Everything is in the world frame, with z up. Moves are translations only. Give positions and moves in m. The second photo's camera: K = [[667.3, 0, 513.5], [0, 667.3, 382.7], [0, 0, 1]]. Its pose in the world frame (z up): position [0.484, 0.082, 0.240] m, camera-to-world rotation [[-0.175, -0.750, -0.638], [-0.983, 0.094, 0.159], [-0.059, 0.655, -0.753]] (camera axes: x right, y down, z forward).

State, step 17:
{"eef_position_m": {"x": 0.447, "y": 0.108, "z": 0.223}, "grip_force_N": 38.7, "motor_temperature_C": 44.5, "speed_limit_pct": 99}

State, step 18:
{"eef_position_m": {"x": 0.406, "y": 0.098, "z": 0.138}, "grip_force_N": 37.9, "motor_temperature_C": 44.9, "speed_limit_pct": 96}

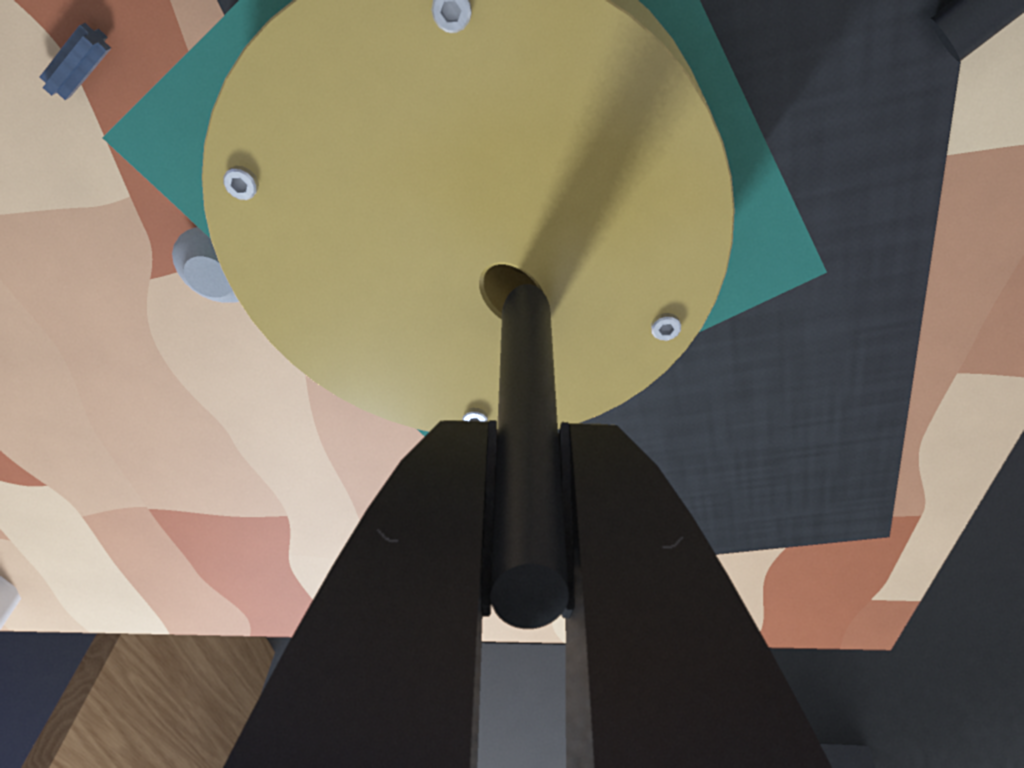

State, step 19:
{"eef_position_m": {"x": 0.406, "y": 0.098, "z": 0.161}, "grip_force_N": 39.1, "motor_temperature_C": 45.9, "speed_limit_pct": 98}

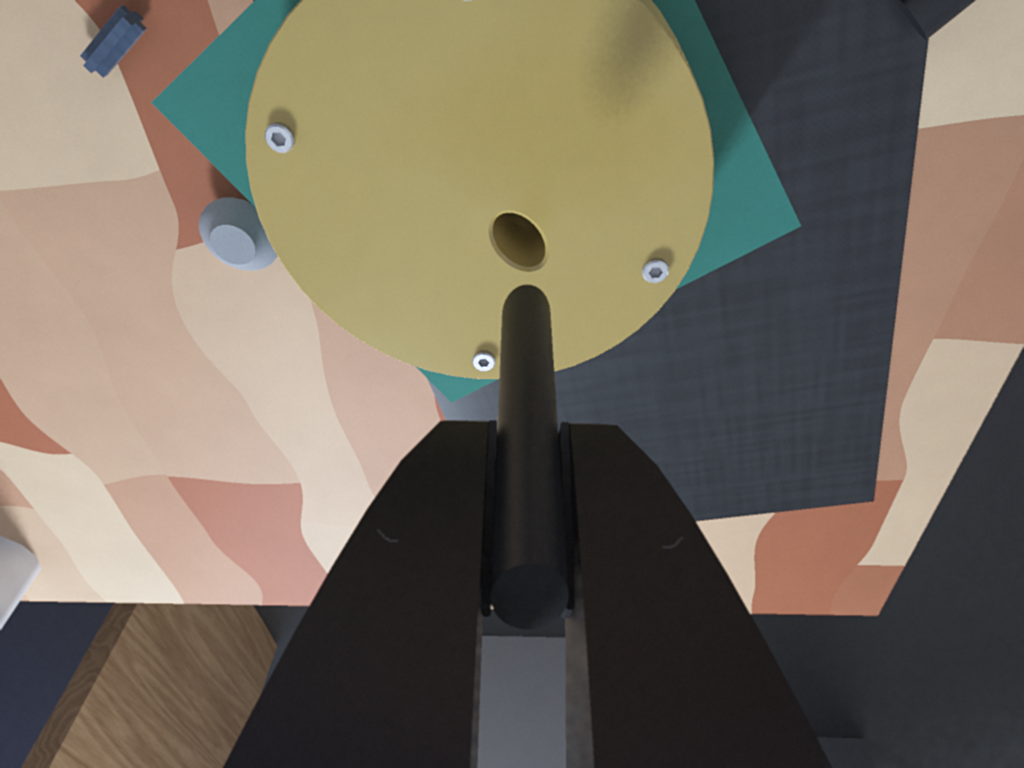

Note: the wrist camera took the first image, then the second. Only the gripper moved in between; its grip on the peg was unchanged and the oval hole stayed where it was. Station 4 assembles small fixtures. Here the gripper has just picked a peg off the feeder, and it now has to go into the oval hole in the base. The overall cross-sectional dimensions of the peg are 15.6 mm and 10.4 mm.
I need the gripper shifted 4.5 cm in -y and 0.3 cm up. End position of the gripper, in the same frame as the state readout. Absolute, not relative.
{"x": 0.406, "y": 0.053, "z": 0.164}

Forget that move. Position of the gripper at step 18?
{"x": 0.406, "y": 0.098, "z": 0.138}
